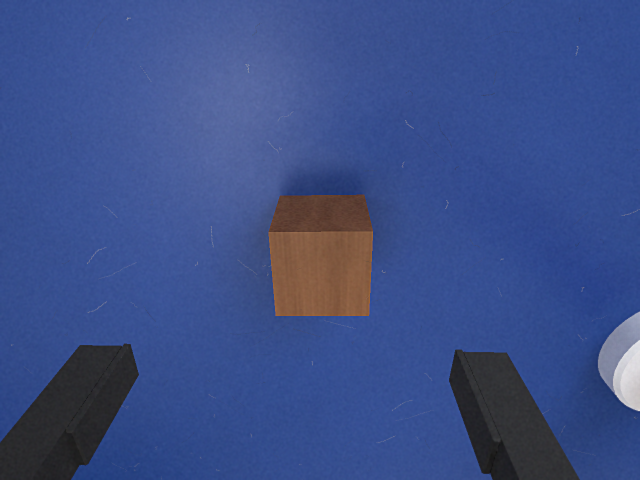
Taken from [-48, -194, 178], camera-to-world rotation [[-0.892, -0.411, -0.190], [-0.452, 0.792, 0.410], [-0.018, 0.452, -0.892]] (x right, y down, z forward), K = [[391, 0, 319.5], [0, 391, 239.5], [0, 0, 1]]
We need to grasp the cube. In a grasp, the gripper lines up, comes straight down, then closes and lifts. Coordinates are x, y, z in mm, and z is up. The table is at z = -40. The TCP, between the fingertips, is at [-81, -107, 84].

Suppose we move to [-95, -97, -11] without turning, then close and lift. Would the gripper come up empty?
No.

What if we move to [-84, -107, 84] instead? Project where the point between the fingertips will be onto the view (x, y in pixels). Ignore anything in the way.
[302, 365]

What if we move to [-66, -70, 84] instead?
[212, 416]
